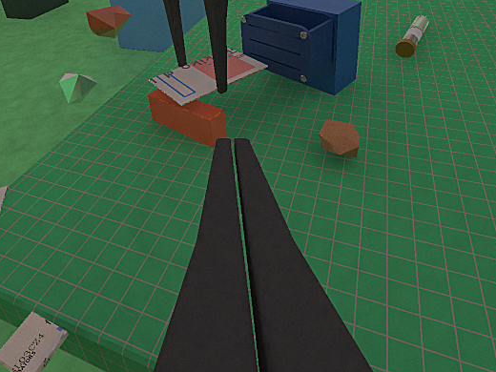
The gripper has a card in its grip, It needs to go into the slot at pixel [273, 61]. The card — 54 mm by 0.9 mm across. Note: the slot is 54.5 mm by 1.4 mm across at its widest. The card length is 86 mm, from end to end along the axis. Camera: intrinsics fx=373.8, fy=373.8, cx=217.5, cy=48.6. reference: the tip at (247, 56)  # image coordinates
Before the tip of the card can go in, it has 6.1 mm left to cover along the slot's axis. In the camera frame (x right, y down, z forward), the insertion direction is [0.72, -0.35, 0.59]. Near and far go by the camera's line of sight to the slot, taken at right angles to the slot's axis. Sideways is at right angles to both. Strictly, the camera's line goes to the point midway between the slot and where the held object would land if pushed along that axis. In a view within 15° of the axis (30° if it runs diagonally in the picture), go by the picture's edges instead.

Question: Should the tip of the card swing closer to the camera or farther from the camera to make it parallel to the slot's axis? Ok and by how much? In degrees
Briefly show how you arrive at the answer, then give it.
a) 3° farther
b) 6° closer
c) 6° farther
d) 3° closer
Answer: If it were straight, the card would be seen about 50° from end-on
It's seen about 56° from end-on
Its tail end leans 56 - 50 = 6° farther from the camera, so its tip points closer to the camera
So: c
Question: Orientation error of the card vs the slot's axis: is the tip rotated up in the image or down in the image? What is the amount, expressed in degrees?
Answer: 5° down
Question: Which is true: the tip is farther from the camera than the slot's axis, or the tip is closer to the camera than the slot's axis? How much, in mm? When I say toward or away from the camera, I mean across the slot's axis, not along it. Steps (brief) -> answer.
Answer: Tip at (247, 56), slot at (273, 61)
Gap along the axis ≈ 6.1 mm
Pushed straight in, it lands at (252, 54)
Its miss has a component of 15.3 px farther from the camera
Scale that way ≈ 0.76 px/mm
Offset = 15.3 / 0.76 = 20.1 mm
So: 20.1 mm farther
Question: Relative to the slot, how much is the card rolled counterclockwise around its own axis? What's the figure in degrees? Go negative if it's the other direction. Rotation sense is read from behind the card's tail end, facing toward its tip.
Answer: 1
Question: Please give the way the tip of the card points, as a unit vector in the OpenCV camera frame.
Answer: [0.81, -0.31, 0.50]
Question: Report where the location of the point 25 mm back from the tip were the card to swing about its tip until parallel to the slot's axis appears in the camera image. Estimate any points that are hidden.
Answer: (228, 67)
